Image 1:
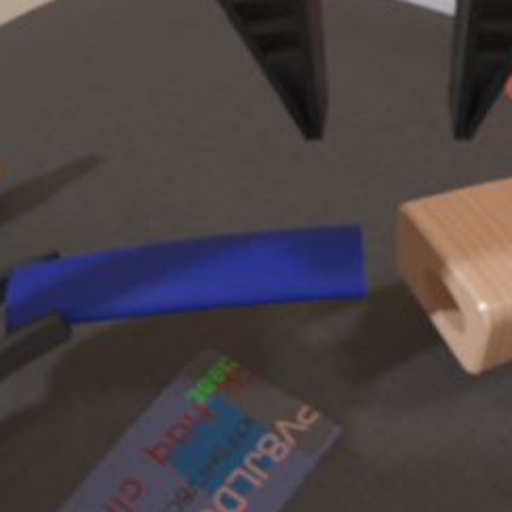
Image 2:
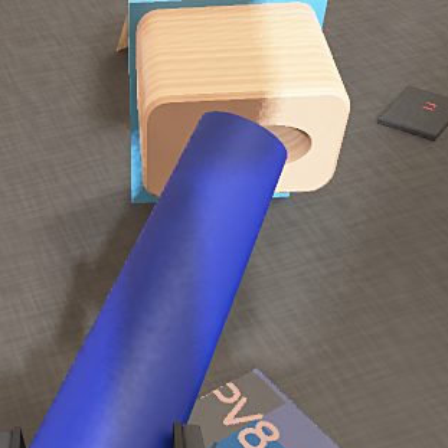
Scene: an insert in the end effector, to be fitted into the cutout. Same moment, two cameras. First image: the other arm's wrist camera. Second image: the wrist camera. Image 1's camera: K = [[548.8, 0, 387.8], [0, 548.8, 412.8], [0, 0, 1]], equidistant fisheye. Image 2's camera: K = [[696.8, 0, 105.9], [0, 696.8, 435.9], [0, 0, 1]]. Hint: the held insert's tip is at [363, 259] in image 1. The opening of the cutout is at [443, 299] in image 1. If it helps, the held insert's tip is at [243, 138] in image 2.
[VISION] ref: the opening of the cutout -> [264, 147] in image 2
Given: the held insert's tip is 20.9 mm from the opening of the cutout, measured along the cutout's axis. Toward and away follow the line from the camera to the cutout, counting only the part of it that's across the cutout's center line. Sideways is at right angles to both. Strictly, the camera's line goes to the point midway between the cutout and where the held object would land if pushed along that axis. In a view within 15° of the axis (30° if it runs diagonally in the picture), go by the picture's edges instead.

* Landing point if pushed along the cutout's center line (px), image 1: [432, 238]

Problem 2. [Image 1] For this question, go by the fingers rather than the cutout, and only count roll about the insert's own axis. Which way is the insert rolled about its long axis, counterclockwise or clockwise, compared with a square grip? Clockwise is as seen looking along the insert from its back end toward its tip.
Clockwise

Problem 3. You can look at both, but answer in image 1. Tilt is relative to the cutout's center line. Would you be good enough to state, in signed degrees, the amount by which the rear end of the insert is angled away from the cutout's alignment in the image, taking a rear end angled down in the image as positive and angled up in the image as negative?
-15°
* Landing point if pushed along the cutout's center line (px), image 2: [233, 91]

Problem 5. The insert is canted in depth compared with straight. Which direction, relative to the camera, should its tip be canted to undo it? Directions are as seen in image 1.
Away from the camera

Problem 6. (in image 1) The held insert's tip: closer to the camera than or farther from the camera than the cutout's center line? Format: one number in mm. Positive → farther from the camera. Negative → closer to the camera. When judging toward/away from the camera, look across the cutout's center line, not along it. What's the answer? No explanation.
-5.4

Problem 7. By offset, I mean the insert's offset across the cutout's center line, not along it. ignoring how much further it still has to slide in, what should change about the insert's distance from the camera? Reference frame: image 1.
make it farther

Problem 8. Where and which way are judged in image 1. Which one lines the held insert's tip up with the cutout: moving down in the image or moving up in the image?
Down

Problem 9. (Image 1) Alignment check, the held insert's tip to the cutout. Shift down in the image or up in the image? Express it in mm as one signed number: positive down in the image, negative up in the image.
17.7
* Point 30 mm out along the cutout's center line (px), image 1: [348, 333]

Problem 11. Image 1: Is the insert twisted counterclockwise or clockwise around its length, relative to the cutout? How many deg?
18° clockwise
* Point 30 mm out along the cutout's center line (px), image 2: [281, 217]
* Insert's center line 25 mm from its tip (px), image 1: [269, 265]
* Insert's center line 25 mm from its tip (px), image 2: [215, 202]

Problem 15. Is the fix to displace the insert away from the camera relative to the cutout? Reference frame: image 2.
Yes

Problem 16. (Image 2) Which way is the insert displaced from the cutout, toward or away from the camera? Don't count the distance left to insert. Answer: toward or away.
toward
